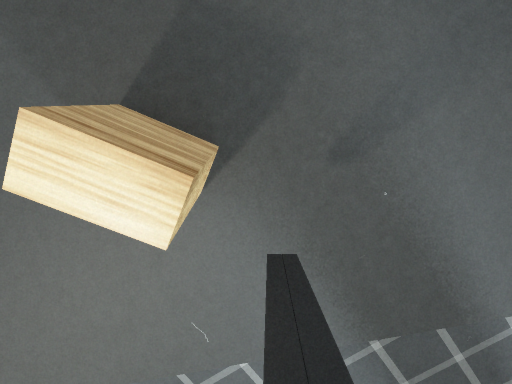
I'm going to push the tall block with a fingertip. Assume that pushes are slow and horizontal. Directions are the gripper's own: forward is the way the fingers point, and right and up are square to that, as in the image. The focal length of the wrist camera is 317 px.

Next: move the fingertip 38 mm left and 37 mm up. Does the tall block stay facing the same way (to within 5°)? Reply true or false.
false

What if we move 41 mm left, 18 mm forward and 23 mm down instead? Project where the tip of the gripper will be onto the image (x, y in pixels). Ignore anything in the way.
(190, 286)

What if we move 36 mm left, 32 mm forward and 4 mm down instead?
(205, 236)

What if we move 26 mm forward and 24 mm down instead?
(276, 278)

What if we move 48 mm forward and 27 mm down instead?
(274, 262)

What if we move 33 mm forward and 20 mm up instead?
(277, 190)

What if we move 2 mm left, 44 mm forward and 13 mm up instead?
(271, 196)

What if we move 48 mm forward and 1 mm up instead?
(274, 216)

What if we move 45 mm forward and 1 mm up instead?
(275, 218)
